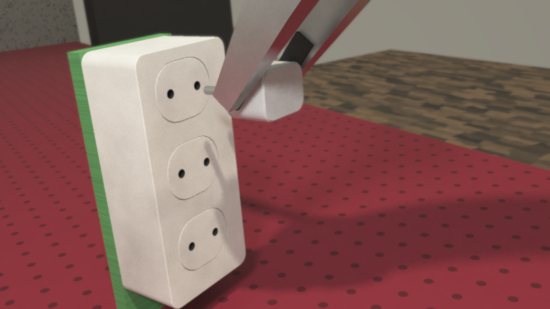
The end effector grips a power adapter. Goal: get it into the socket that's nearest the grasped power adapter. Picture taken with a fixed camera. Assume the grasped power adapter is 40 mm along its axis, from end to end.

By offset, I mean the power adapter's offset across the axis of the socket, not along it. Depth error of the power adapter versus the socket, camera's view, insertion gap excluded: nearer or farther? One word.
farther
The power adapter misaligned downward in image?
No
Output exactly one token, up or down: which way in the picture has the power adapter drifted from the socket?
up
